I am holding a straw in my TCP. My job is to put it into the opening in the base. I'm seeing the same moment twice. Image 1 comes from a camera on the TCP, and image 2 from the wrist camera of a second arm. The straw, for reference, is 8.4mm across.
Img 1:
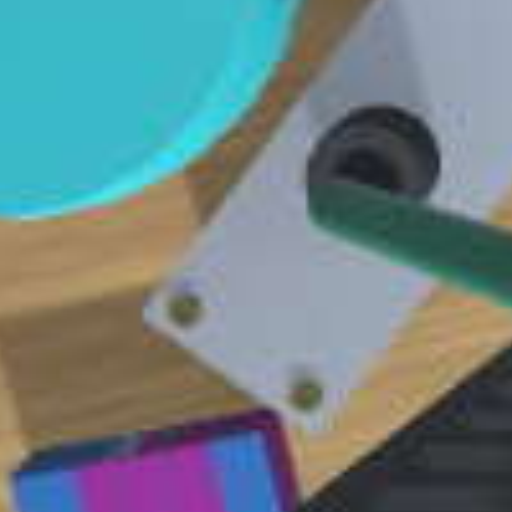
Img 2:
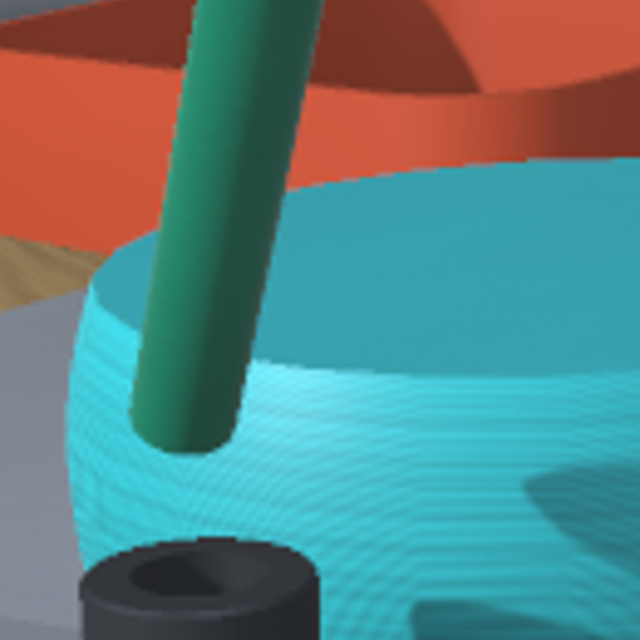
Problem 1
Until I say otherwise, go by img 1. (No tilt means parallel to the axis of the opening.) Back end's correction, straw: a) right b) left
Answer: b
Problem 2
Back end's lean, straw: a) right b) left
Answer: a
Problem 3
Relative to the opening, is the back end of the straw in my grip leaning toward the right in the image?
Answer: Yes
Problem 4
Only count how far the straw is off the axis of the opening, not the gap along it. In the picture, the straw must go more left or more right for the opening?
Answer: More right
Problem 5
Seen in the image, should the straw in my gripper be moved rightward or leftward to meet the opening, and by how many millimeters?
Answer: Rightward, 1.7 mm
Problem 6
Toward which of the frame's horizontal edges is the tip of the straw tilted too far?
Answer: Toward the bottom edge
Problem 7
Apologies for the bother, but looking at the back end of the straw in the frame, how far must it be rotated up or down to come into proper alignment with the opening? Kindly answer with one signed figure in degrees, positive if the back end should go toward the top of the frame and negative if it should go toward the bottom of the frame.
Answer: -6°
